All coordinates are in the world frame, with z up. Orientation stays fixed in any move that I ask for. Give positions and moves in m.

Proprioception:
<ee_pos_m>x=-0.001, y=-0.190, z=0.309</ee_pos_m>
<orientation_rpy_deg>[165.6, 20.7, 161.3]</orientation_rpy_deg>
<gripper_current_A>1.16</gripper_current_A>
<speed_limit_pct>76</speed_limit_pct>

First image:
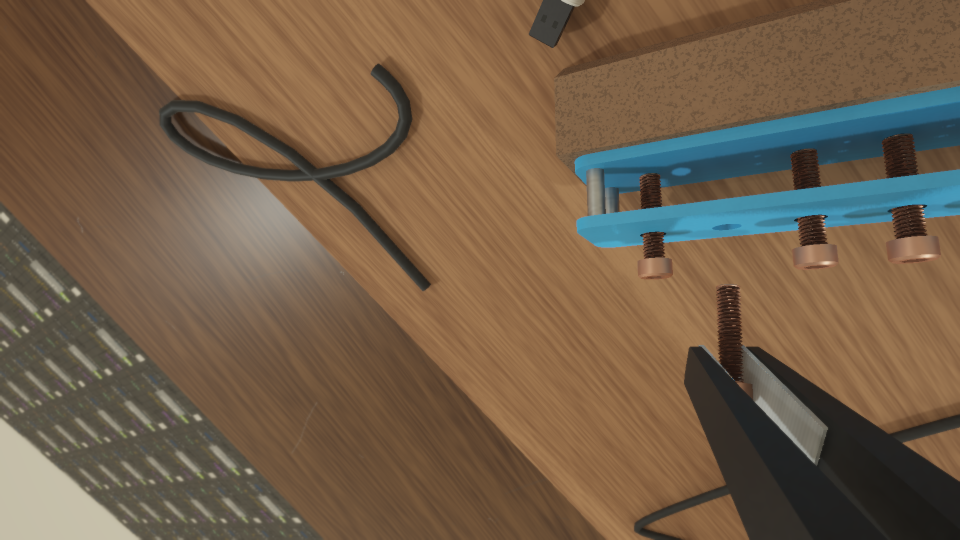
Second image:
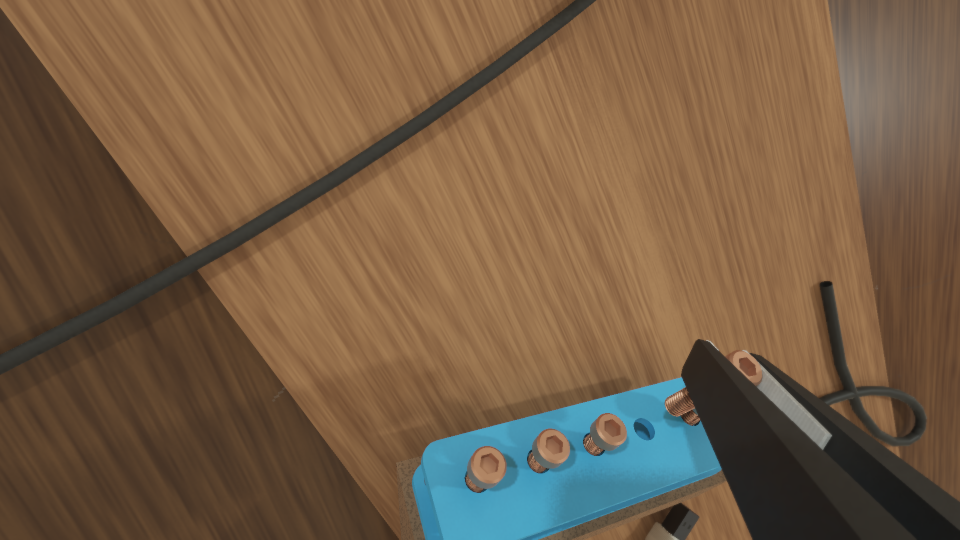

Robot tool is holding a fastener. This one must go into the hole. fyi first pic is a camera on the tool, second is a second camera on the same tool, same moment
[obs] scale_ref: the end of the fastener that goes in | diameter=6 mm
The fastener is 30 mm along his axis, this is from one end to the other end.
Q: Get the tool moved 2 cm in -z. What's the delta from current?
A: x=0.000, y=0.000, z=-0.020
